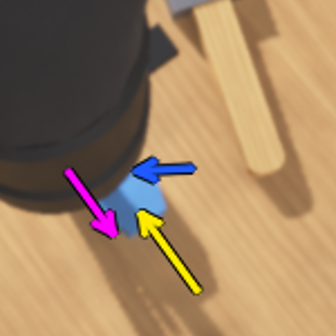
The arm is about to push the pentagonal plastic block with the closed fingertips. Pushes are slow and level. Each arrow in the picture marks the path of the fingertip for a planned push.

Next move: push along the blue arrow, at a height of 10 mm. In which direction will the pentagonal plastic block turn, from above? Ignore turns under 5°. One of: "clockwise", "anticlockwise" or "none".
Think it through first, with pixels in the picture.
The push goes from (191, 168) to (136, 171).
In the picture, it goes mostly left.
The center of mass is at (130, 200).
The push's line passes above the center of mass.
Pushing left, above the center of mass, turns it counterclockwise.
Answer: anticlockwise
